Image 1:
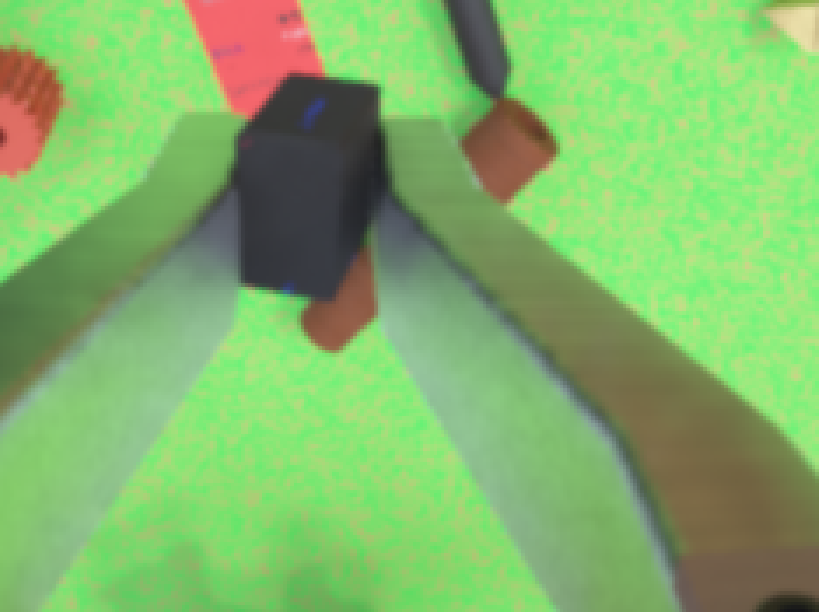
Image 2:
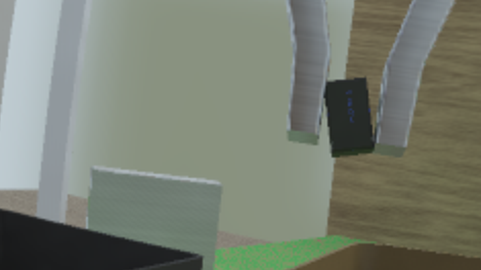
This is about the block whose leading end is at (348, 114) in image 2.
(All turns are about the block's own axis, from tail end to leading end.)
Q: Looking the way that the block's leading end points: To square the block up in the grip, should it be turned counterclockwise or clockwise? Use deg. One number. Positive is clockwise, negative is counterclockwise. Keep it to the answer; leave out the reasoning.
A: -15
